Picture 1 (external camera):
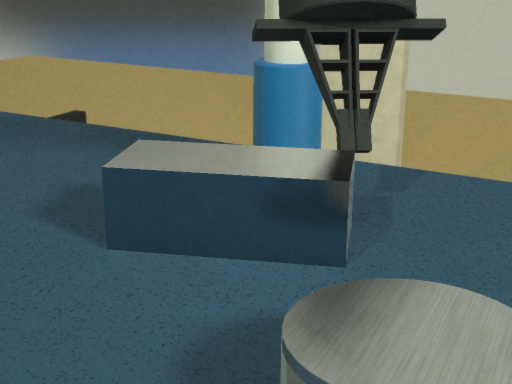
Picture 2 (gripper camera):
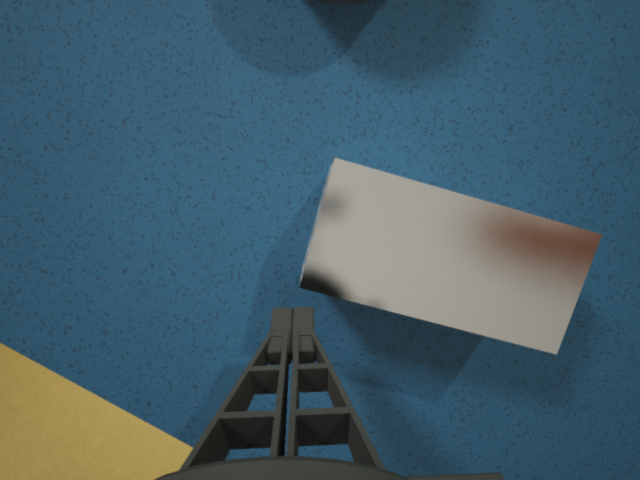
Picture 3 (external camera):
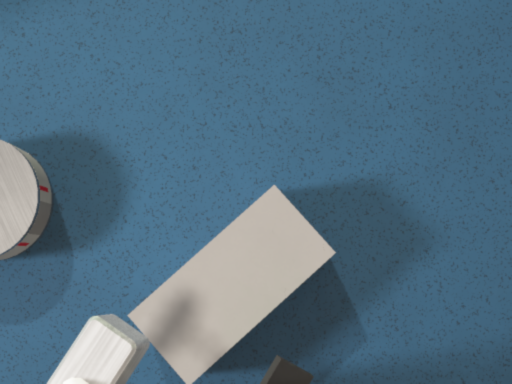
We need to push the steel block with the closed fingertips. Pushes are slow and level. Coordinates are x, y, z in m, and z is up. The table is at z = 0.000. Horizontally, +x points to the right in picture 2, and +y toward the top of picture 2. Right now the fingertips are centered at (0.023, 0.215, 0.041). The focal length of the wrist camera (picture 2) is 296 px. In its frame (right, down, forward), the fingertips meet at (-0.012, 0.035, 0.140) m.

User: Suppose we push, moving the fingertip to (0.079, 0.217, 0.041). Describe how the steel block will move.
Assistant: It slides along with almost no turn.

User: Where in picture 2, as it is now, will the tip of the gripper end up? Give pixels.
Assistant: (409, 307)

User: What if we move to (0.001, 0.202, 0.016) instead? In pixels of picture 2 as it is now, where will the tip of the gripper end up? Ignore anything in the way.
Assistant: (257, 319)

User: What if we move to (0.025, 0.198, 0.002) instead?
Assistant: (299, 317)

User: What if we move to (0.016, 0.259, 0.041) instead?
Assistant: (276, 220)
